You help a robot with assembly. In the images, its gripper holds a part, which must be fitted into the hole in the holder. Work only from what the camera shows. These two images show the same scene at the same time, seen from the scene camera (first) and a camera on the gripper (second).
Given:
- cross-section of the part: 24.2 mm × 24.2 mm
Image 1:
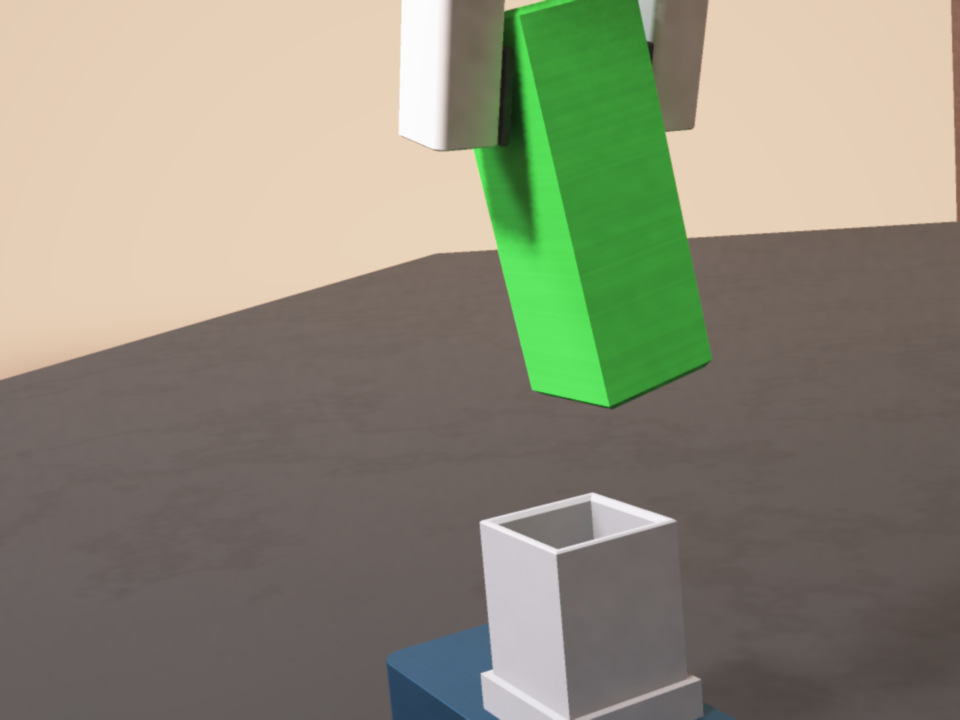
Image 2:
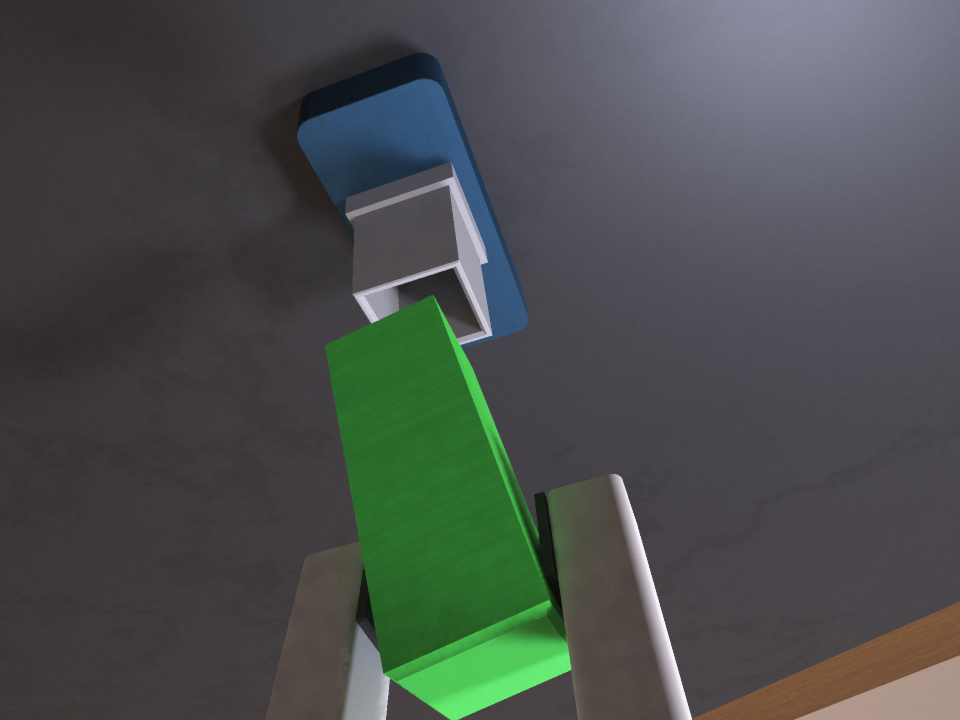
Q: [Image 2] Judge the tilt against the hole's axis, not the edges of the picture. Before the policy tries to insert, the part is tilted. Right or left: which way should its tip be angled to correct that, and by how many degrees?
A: Right, 10 degrees

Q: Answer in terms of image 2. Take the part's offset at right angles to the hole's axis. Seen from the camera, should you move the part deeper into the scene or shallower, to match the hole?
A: Deeper

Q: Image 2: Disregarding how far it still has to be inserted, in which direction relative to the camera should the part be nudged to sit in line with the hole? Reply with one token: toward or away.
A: away

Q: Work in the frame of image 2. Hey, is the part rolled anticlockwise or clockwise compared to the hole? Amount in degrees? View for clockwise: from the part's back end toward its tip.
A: anticlockwise, 1 degree

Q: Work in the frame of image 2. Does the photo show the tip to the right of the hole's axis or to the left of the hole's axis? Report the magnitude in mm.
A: left, 6.1 mm

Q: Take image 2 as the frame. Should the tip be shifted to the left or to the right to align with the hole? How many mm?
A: right, 6.1 mm

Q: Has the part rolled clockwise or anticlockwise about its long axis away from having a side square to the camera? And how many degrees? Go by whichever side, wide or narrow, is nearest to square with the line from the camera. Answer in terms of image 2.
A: anticlockwise, 12 degrees

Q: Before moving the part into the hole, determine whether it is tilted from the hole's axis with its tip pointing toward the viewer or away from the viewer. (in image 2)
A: away
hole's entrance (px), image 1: (576, 520)
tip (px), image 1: (621, 381)
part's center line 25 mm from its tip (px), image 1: (592, 252)
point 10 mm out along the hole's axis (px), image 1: (572, 472)
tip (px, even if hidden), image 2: (401, 353)
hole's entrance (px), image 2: (425, 316)
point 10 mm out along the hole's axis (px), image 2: (427, 343)
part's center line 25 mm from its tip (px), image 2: (427, 440)
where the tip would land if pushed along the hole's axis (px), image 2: (398, 261)
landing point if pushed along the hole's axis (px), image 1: (633, 542)

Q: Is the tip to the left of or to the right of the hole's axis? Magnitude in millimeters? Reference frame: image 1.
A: right, 10.9 mm

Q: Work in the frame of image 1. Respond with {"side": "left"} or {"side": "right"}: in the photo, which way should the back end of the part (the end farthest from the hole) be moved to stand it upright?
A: {"side": "right"}
